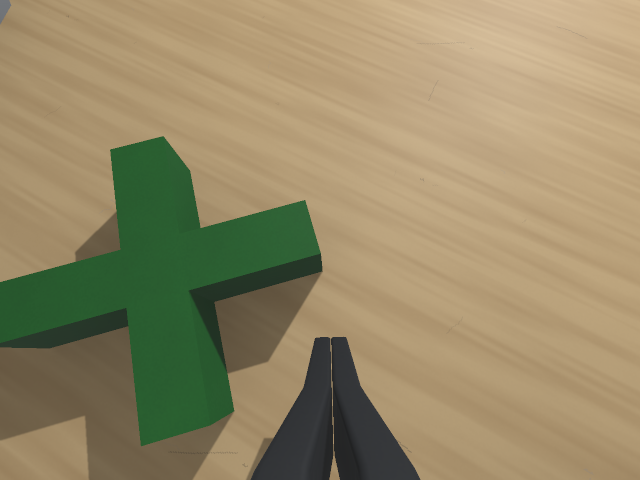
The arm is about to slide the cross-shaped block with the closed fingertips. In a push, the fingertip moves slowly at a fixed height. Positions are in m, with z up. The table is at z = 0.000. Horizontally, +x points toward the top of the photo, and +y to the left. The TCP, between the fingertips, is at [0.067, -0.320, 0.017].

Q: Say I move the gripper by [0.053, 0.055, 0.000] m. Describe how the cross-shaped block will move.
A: It slides, and turns counterclockwise by about 35° (seen from above).
